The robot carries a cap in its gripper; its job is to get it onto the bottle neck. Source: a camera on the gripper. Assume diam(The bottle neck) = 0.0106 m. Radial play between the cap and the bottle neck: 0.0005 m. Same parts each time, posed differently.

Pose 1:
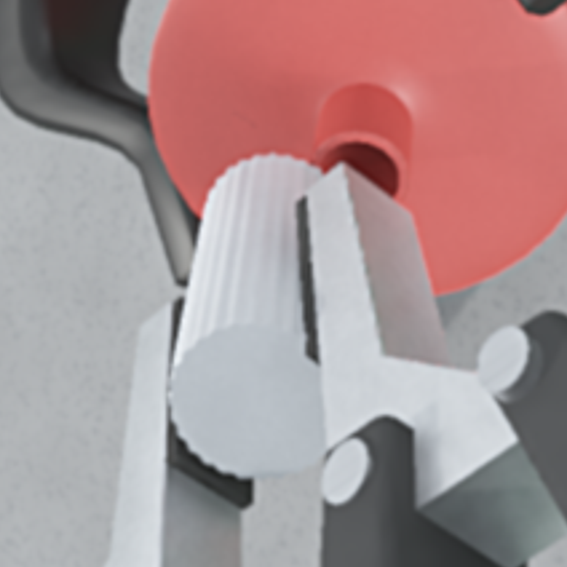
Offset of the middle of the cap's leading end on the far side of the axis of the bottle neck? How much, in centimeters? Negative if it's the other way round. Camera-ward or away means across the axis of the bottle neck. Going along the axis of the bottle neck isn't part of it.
0.7
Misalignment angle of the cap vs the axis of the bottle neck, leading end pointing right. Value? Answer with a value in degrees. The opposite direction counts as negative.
-3.5
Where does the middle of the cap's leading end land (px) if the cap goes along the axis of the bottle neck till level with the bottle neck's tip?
(277, 214)
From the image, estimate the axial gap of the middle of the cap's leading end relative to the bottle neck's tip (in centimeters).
0.1 cm

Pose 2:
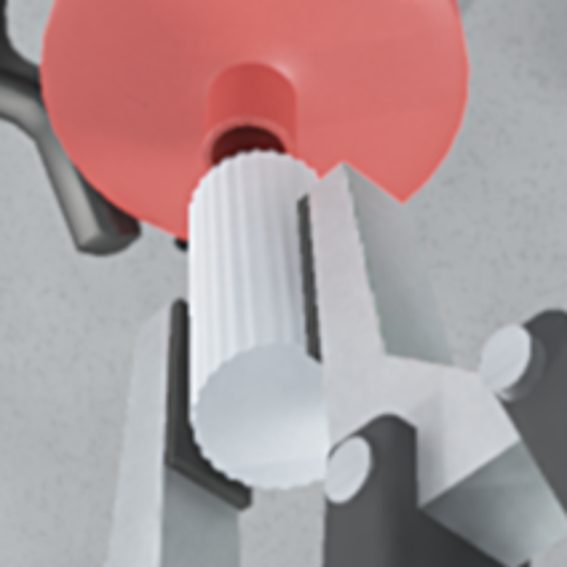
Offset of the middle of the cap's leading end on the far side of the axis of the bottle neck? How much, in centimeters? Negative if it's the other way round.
0.2
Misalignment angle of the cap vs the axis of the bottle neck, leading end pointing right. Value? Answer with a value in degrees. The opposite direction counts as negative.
-4.5
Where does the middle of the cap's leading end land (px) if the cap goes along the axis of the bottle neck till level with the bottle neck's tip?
(262, 169)
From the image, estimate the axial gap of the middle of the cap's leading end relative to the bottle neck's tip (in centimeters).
0.7 cm

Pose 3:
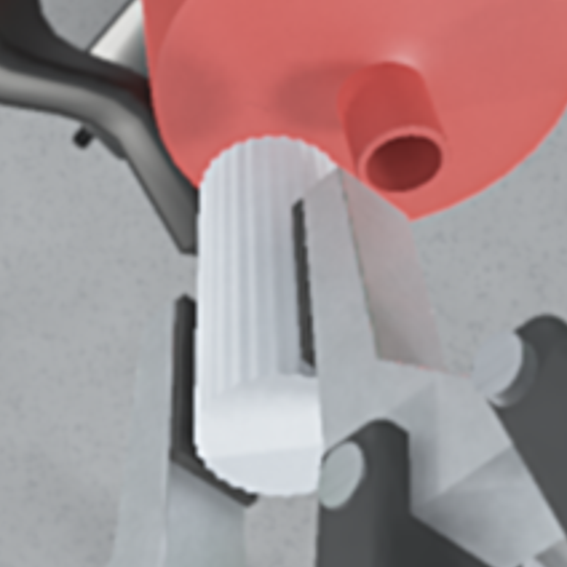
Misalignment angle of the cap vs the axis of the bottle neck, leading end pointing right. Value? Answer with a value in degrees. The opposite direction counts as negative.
6.5
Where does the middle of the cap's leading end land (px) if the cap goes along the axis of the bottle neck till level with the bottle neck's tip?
(269, 181)
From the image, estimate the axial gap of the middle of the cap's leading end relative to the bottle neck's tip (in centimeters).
0.2 cm

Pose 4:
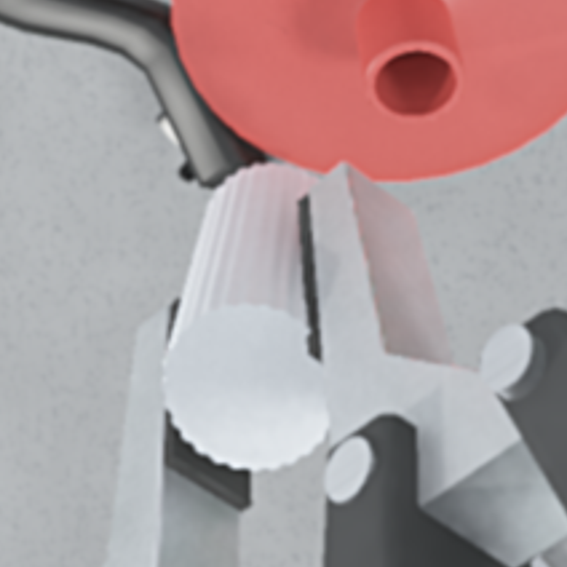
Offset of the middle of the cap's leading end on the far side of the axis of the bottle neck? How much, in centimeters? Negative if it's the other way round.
1.5
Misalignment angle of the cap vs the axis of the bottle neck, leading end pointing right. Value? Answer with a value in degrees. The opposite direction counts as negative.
3.8
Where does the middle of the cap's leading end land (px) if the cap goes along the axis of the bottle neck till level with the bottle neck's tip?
(274, 206)
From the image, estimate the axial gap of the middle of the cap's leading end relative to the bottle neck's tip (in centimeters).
0.4 cm

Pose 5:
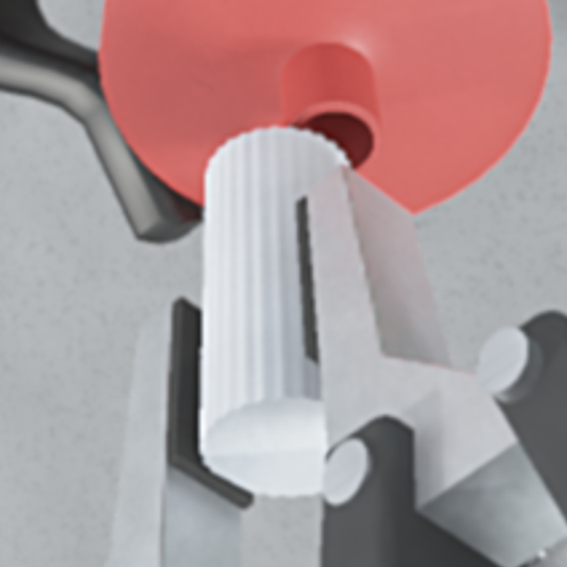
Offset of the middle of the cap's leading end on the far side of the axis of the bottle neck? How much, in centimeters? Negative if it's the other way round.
0.3
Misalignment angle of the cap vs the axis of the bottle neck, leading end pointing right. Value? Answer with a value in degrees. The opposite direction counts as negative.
1.0
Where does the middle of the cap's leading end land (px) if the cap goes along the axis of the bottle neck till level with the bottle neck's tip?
(278, 167)
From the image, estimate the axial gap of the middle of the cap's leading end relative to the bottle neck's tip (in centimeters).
0.2 cm

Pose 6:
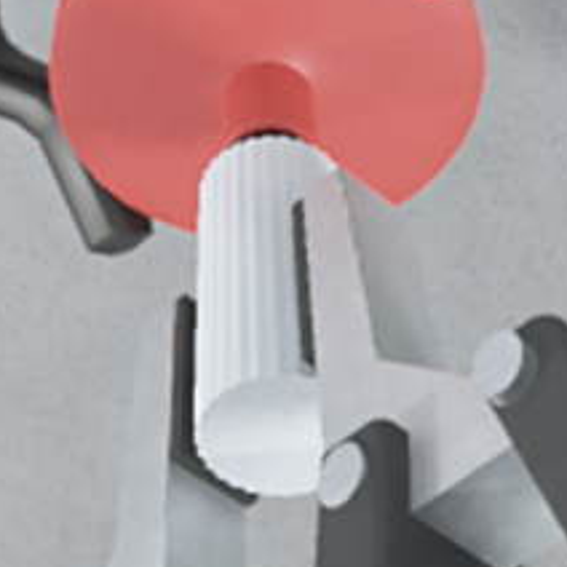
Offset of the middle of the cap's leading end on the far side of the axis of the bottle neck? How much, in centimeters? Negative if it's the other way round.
0.0
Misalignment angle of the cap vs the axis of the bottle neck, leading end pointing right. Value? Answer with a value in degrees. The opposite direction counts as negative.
0.0
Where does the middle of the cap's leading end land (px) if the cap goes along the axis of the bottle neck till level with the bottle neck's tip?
(270, 160)
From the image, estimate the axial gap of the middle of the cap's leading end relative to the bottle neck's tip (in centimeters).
0.5 cm

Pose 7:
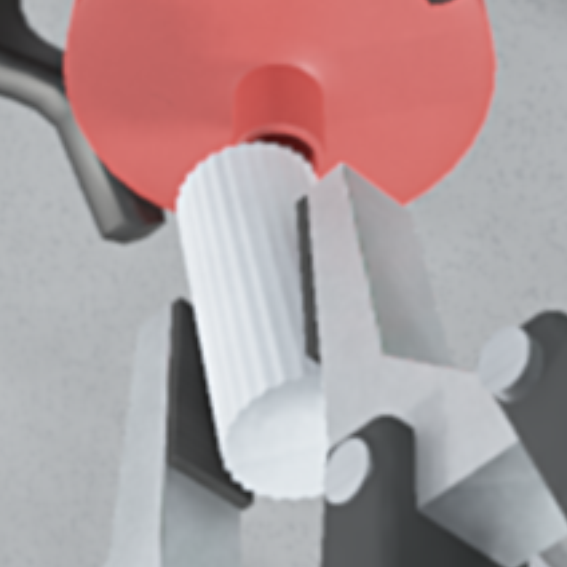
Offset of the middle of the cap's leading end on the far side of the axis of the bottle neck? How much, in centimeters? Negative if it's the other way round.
-0.1
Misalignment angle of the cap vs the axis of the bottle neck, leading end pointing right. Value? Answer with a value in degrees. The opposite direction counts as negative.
-11.3
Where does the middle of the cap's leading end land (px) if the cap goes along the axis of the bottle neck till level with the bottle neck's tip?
(249, 153)
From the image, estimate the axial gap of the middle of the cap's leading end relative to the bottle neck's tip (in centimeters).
0.7 cm

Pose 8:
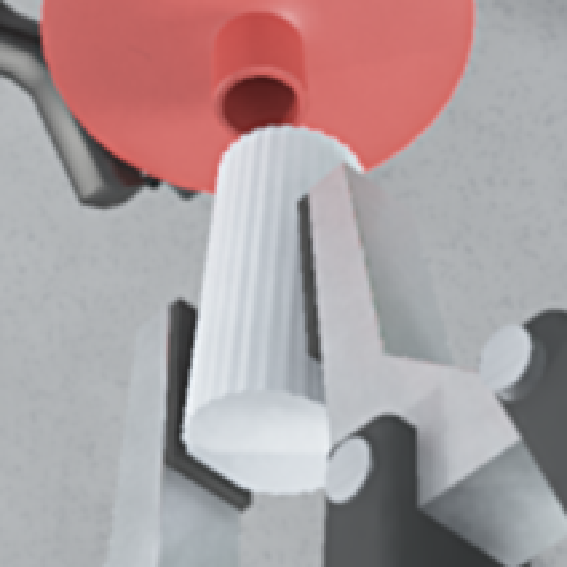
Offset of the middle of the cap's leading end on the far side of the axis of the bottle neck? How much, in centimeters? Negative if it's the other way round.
0.3
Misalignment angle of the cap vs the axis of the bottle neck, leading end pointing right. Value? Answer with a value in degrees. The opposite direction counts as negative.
6.3
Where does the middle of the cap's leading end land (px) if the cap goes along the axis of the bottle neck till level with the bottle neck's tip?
(288, 123)
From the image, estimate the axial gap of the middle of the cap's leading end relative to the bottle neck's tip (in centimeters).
0.9 cm
